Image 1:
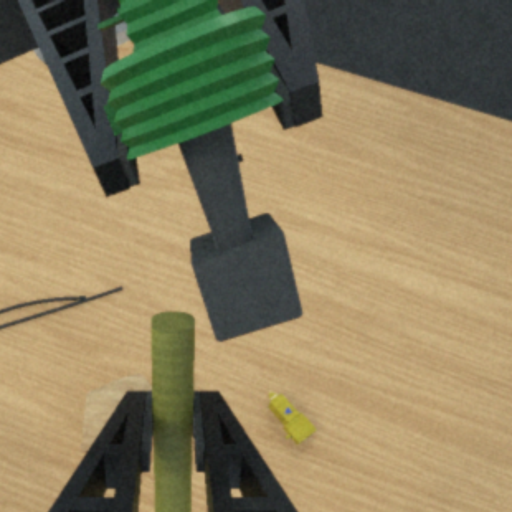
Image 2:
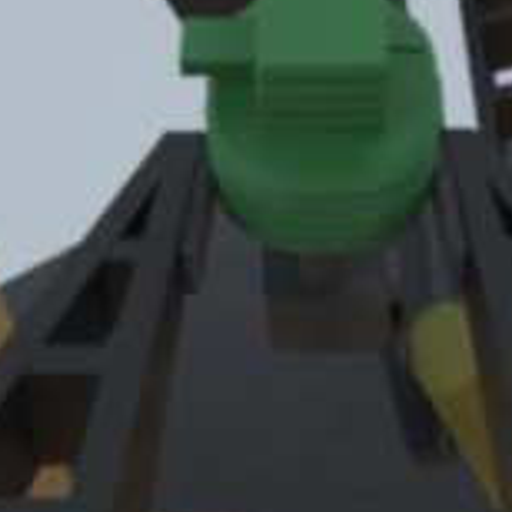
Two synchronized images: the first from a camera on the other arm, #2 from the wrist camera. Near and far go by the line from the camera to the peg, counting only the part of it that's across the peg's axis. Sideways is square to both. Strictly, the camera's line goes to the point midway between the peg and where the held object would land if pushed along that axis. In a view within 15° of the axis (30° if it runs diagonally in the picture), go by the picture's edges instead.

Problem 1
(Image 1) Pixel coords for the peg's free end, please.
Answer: (173, 321)
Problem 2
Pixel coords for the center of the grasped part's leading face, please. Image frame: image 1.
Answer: (253, 311)
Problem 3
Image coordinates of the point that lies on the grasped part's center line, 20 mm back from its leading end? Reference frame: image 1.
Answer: (219, 191)
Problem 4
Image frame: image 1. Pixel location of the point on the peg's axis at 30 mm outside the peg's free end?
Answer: (173, 142)
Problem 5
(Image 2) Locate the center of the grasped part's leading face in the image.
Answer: (324, 290)
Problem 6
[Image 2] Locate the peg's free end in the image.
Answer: (444, 345)
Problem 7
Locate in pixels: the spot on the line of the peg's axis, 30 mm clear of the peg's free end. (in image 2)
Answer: (371, 211)
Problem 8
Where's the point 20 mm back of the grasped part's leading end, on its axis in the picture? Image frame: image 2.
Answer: (323, 197)
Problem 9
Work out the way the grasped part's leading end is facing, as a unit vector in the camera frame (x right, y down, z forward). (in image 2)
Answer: [0.01, 0.60, 0.80]
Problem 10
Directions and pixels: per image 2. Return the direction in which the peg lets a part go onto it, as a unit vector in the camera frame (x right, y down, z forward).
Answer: [0.34, 0.56, 0.75]
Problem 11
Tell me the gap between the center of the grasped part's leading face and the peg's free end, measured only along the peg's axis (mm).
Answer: 4.8
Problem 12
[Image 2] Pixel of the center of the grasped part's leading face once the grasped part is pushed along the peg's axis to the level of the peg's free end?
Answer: (336, 309)
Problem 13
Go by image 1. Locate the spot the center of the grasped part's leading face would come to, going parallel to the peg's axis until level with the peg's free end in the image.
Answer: (251, 338)
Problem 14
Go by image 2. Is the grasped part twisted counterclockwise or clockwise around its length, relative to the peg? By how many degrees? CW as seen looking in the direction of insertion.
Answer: 1° clockwise
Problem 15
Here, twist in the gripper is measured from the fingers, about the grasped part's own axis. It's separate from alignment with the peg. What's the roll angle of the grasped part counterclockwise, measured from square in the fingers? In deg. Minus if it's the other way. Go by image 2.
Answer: 0
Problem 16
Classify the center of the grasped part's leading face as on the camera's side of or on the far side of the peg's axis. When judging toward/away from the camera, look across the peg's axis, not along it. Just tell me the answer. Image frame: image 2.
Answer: Far side
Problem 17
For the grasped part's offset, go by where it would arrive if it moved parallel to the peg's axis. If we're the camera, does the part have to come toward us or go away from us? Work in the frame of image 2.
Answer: toward us
